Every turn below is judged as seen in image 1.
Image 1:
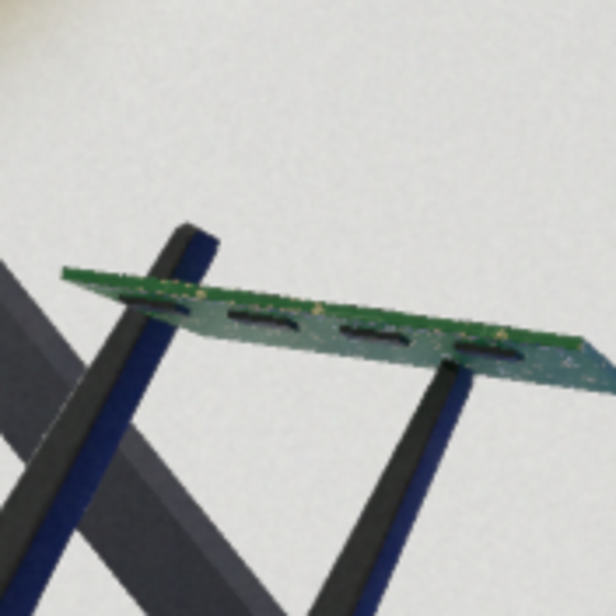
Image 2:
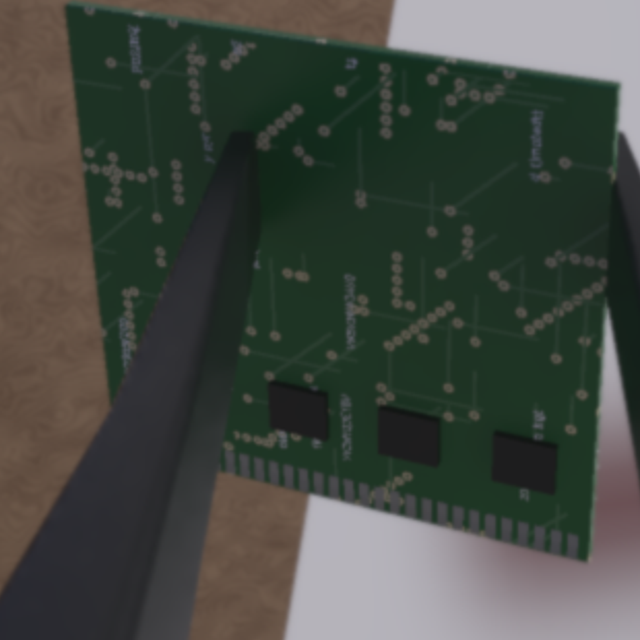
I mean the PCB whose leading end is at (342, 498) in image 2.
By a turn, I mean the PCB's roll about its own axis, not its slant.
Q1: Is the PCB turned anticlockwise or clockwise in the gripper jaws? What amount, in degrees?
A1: anticlockwise, 19°
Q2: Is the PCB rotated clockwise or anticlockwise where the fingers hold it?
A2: anticlockwise
